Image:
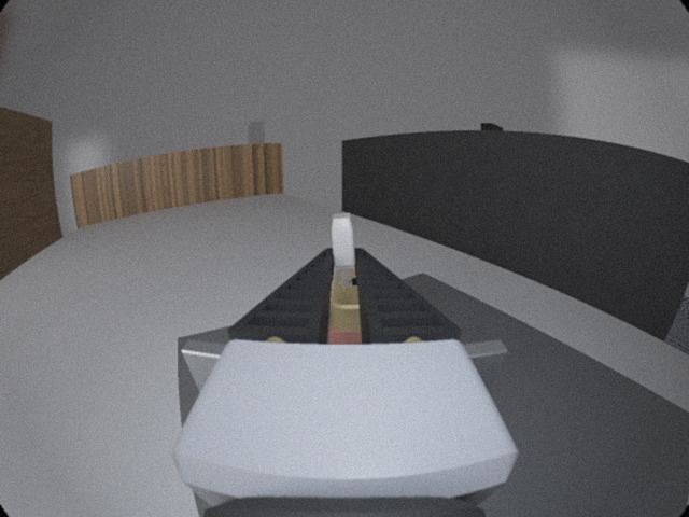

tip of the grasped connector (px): [346, 283]
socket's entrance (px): [357, 281]
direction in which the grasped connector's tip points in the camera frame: [0.07, 0.94, 0.35]
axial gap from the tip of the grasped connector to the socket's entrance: 6.0 mm
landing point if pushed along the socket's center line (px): [346, 292]
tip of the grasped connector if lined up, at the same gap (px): [357, 273]
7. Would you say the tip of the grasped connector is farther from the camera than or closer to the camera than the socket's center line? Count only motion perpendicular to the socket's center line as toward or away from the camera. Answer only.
closer
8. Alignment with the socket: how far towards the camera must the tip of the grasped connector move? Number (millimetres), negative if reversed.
-15.4
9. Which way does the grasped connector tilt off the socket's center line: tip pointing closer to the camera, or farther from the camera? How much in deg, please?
0°
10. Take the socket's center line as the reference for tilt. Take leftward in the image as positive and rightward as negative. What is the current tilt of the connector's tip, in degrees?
-4°
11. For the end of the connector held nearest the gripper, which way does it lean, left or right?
left
